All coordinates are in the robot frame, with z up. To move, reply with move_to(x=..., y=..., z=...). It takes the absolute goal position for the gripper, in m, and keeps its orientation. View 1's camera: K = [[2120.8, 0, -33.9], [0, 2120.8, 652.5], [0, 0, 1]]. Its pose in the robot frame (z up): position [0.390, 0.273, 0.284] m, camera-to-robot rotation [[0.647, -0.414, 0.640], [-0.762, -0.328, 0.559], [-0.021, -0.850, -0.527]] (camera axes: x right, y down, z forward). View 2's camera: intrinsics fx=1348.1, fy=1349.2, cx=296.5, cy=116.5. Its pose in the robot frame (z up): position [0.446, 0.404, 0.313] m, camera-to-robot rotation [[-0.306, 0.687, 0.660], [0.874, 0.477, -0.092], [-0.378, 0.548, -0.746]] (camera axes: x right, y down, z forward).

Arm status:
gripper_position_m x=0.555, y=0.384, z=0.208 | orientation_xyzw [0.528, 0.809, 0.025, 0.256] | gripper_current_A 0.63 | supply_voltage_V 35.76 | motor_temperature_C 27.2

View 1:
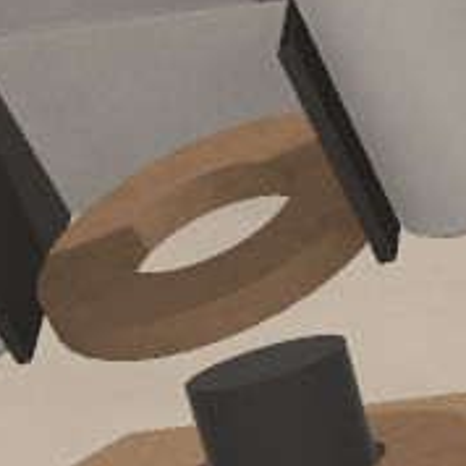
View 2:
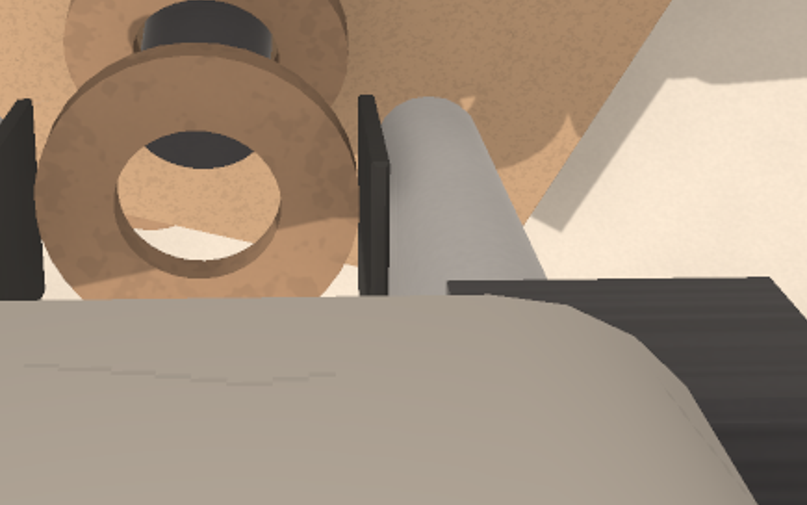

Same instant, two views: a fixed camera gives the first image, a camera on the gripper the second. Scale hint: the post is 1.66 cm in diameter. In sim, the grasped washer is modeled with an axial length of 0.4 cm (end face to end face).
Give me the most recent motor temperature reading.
27.2 C
